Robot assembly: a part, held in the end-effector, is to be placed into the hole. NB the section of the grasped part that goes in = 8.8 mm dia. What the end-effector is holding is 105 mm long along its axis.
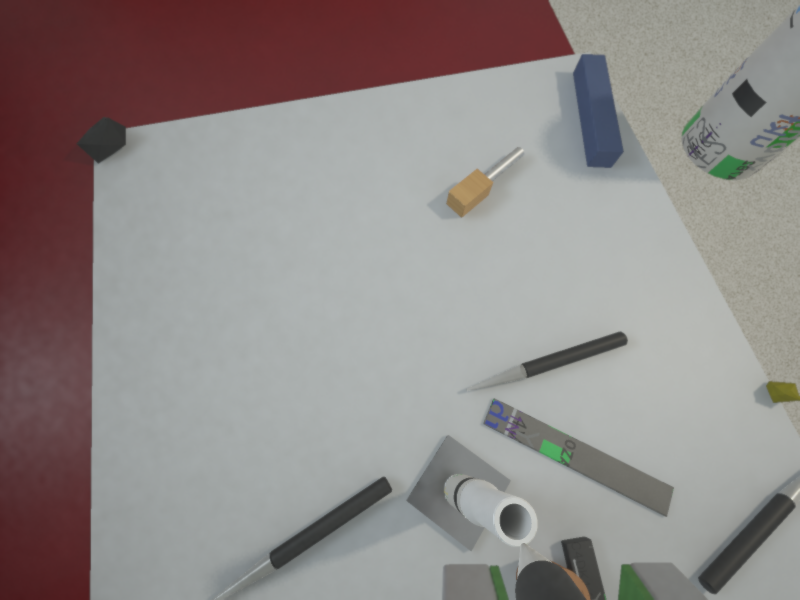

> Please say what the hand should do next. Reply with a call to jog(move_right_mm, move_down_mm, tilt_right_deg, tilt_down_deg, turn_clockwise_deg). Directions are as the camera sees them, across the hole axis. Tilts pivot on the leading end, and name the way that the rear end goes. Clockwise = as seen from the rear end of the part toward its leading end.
jog(6.0, -1.5, 11, 0, 0)
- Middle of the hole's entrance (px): (515, 521)
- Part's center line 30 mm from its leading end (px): (540, 582)
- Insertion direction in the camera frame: [-0.03, 0.36, 0.93]
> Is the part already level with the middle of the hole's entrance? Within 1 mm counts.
No
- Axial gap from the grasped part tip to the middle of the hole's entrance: 29 mm
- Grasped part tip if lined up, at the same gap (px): (548, 539)
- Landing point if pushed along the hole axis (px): (496, 527)
